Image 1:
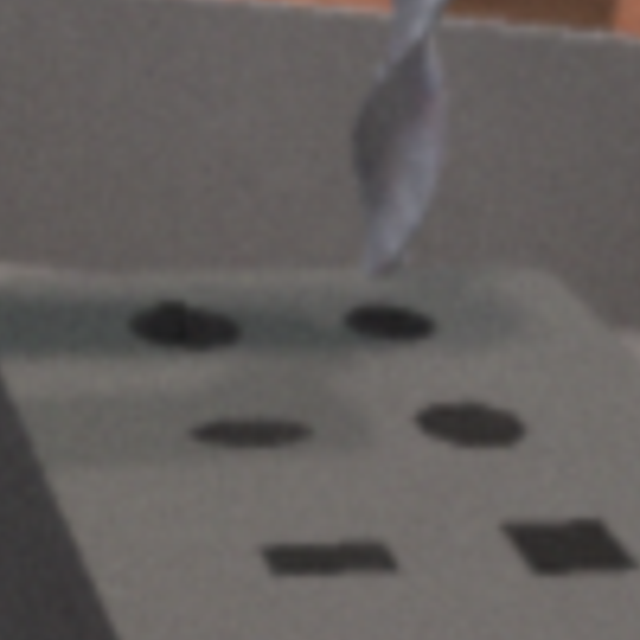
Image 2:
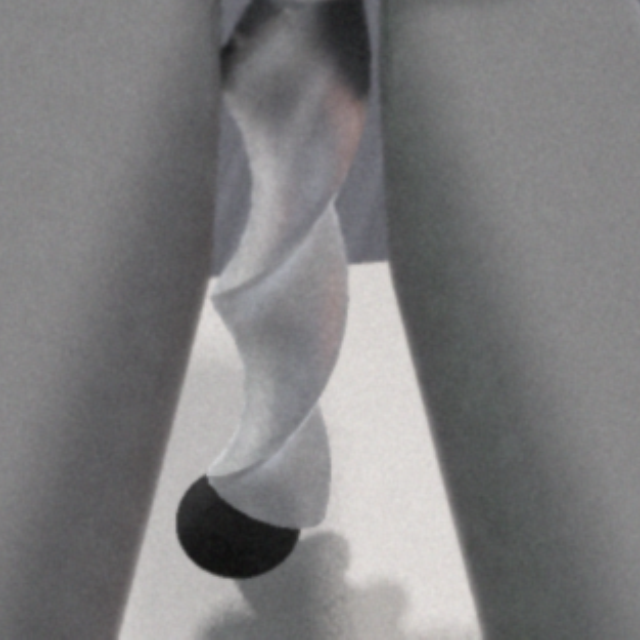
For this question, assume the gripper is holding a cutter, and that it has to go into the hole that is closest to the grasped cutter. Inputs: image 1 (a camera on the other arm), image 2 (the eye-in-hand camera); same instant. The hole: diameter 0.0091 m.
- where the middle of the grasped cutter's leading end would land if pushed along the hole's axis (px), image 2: [268, 543]
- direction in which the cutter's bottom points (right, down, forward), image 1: [-0.09, 0.91, 0.41]
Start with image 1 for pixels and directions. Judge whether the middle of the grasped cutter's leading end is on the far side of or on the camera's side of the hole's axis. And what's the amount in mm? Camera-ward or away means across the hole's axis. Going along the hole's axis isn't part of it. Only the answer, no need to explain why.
camera's side, 2.6 mm
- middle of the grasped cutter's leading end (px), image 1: [383, 262]
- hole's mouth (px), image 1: [389, 322]
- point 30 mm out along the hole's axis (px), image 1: [423, 14]
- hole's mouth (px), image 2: [238, 521]
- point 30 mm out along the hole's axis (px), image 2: [228, 286]
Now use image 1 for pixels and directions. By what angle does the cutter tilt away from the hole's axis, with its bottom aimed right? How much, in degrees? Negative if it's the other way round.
-1
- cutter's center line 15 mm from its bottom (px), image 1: [402, 110]
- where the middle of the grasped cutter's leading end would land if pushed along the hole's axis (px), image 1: [375, 331]
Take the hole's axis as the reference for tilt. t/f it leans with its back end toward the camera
true
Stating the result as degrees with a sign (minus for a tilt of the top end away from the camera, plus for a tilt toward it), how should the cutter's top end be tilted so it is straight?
-2°
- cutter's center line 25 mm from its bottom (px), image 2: [279, 290]
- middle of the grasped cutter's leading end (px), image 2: [267, 496]
